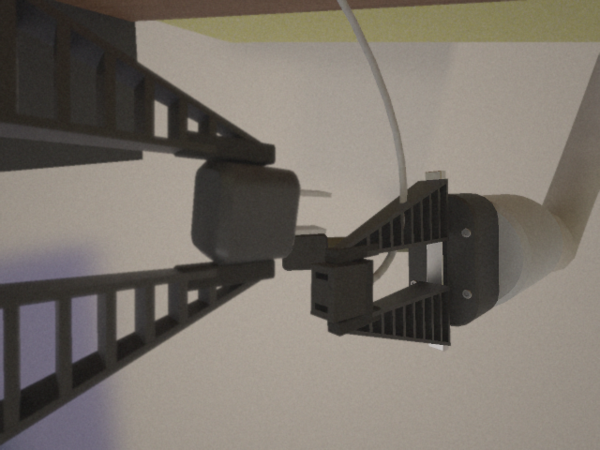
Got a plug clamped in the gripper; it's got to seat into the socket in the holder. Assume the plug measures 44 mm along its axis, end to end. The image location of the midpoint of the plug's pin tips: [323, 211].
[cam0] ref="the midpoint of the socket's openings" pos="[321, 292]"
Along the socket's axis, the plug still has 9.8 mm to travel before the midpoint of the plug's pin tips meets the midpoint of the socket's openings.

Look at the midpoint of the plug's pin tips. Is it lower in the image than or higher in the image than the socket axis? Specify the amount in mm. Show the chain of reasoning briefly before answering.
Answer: Tip at [323, 211], socket at [321, 292]
Gap along the axis ≈ 9.8 mm
Pushed straight in, it lands at [342, 212]
Its miss has a component of 77.7 px up in the image
Scale that way ≈ 2.6 px/mm
Offset = 77.7 / 2.6 = 29.9 mm
Final answer: 29.9 mm higher

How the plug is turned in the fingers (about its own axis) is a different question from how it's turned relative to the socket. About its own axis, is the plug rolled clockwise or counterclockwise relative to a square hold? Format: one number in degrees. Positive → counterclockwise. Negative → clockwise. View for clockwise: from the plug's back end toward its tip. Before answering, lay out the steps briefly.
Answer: Across its tip, its midline runs from [320, 231] to [326, 191]
Square in the fingers, that would run from [323, 231] to [323, 191]
So it's rolled about 11° clockwise
Final answer: -11

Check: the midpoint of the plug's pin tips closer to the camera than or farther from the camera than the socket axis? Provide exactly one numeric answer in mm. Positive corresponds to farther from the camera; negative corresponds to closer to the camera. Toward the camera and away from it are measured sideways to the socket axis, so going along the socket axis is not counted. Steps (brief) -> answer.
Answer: Tip at [323, 211], socket at [321, 292]
Gap along the axis ≈ 9.8 mm
Pushed straight in, it lands at [342, 212]
Its miss has a component of 28.8 px closer to the camera
Scale that way ≈ 1.83 px/mm
Offset = 28.8 / 1.83 = 15.7 mm
Final answer: -15.7

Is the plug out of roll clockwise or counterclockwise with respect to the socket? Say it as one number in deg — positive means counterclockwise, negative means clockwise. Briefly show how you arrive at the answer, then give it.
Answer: Across its tip, its midline runs from [320, 231] to [326, 191]
Matched to the socket, that would run from [323, 231] to [323, 191]
So it's rolled about 11° clockwise
Final answer: -11

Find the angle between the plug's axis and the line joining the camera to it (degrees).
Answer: 46

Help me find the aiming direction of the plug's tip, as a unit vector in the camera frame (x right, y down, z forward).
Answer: [0.77, -0.01, 0.64]
